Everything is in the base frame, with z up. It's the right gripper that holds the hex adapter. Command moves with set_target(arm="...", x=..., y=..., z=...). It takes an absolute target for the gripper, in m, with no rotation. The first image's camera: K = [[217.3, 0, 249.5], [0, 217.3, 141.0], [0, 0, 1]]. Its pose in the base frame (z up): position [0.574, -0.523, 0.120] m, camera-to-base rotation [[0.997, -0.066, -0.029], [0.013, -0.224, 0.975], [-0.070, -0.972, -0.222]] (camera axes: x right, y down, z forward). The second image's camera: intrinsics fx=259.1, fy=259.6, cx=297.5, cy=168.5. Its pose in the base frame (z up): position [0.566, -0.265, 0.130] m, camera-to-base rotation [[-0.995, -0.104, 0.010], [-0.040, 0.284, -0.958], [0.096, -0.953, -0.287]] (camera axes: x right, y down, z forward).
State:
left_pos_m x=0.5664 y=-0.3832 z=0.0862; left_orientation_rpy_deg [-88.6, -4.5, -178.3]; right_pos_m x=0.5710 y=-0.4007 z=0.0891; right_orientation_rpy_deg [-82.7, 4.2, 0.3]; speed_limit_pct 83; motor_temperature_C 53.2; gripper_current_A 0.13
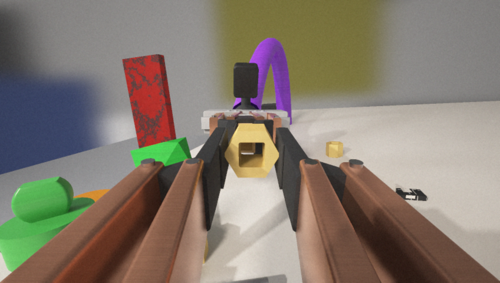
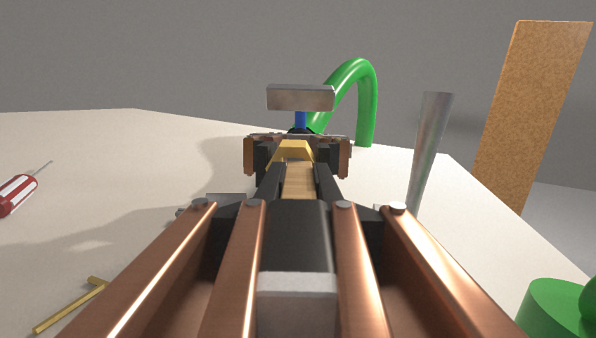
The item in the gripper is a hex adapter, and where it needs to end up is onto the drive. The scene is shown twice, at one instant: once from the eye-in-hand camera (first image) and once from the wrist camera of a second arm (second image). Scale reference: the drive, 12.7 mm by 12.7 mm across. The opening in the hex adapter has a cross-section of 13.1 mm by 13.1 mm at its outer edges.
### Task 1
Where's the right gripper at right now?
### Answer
x=0.5710 y=-0.4007 z=0.0891

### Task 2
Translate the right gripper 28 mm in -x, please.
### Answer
set_target(arm="right", x=0.5430, y=-0.4007, z=0.0891)

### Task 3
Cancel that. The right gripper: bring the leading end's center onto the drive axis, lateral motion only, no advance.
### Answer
set_target(arm="right", x=0.5671, y=-0.4008, z=0.0891)
